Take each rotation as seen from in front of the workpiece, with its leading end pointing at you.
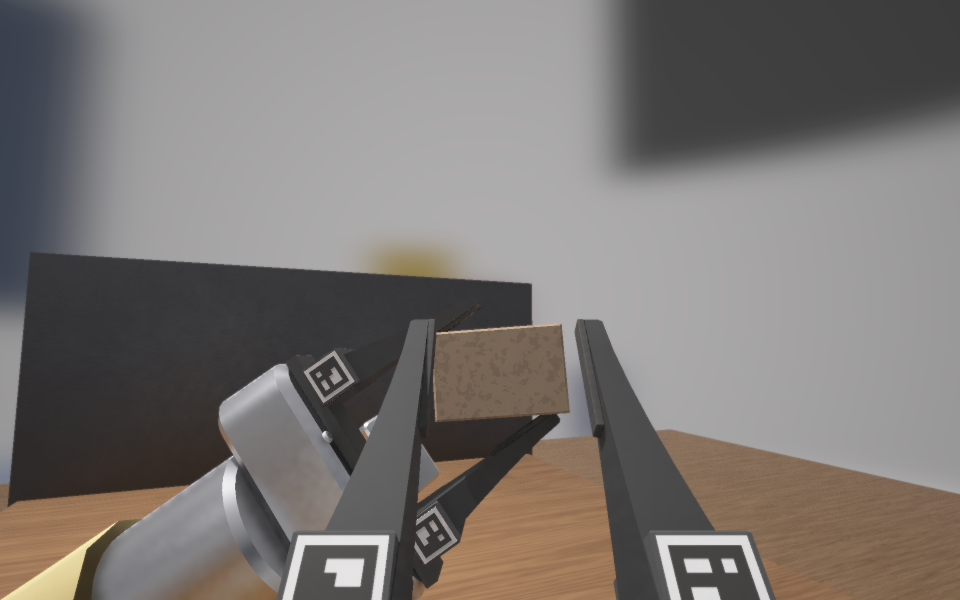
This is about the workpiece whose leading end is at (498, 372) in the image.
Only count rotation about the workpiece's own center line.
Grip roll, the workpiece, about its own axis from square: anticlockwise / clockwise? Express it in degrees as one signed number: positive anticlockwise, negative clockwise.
-31
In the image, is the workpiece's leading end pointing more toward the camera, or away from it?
toward
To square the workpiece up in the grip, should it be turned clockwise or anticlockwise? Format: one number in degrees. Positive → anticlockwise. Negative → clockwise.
31
